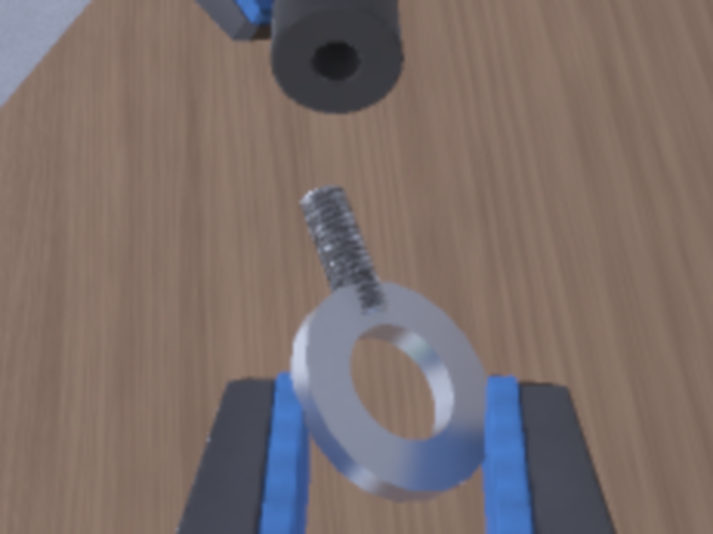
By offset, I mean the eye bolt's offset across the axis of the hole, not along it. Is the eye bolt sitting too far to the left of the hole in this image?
Yes
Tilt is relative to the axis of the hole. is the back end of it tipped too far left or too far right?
right
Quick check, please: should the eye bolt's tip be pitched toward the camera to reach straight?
No
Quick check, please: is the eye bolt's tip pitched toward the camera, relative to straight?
Yes
